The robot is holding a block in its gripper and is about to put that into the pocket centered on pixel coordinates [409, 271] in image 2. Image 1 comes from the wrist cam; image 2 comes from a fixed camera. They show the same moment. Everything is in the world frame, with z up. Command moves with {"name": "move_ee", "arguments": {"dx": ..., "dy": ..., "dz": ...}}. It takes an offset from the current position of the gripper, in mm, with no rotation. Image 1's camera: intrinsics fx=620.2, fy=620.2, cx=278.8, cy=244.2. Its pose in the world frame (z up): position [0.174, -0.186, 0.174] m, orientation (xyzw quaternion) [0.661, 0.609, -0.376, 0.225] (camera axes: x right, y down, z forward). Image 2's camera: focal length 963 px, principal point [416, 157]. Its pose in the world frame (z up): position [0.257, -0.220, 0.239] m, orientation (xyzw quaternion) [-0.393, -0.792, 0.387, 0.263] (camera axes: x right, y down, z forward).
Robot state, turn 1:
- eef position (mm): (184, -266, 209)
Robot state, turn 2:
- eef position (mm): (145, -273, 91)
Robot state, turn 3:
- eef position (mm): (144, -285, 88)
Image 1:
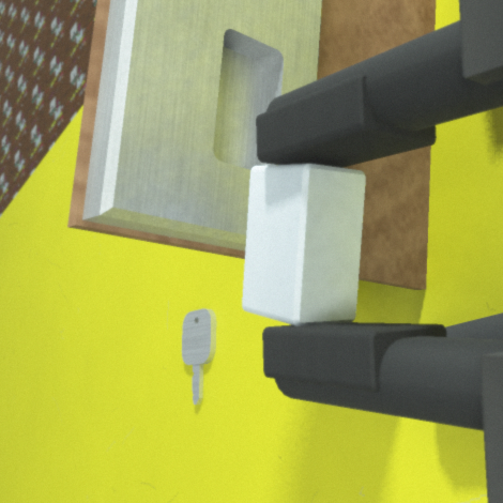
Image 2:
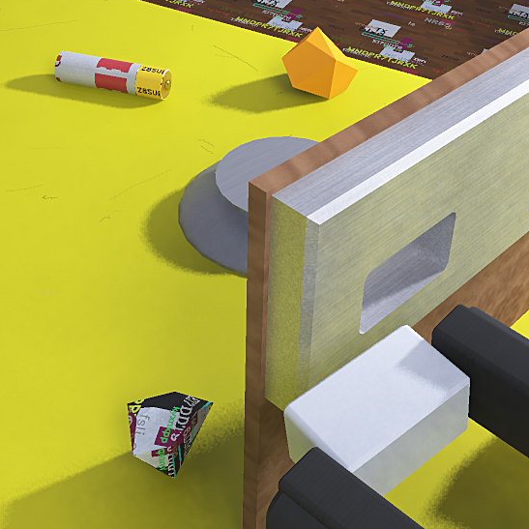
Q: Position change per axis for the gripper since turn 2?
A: (-1, -12, -3)
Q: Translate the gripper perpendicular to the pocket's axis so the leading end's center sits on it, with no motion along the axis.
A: {"name": "move_ee", "arguments": {"dx": -36, "dy": 3, "dz": 1}}
